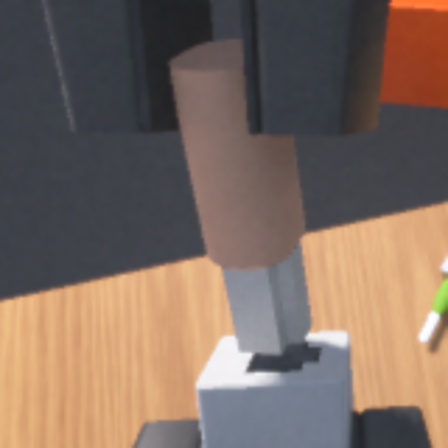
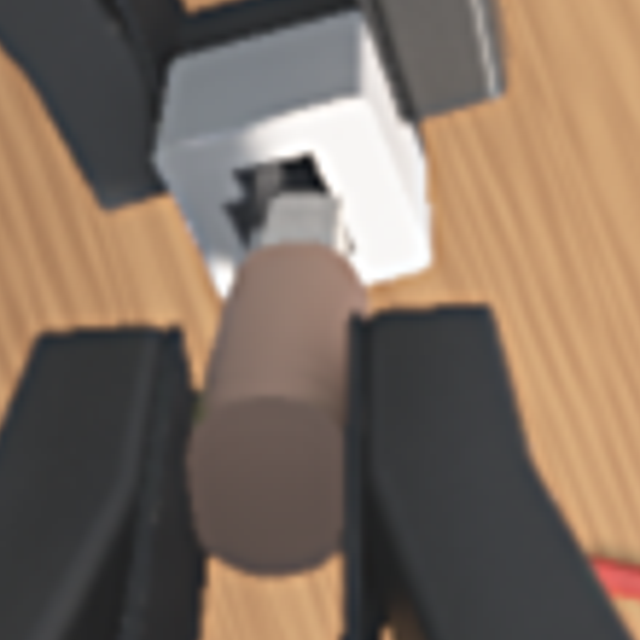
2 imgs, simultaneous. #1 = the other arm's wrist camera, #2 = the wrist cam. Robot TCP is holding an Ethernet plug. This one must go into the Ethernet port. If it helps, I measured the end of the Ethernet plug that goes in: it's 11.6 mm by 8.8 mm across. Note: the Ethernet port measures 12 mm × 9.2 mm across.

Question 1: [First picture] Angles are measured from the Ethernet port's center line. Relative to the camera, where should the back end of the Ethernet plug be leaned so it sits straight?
Away from the camera
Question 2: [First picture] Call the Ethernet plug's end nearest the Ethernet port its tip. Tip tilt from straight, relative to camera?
13.0° away from the camera.
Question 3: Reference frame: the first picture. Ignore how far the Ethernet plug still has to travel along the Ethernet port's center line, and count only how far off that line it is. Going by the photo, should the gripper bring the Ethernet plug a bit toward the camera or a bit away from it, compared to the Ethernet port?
A bit toward the camera, 2.9 mm.
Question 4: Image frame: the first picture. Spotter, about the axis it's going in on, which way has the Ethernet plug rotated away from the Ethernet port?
Clockwise
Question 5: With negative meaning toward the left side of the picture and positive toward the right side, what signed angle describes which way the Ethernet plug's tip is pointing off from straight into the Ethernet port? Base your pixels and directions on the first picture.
+3.7°
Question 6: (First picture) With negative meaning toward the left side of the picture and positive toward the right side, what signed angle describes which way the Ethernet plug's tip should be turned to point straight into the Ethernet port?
-3.7°
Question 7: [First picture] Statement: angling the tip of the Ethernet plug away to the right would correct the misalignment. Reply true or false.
false
